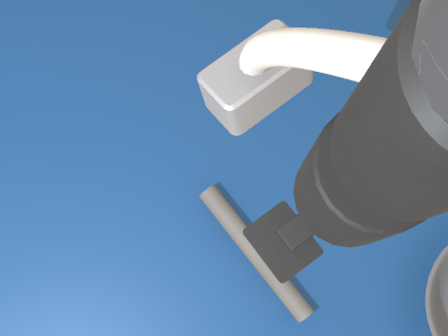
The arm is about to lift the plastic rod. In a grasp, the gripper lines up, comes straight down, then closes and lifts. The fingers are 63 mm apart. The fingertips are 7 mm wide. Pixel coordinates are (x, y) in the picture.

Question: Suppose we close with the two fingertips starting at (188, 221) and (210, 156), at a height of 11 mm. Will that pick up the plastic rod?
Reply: No
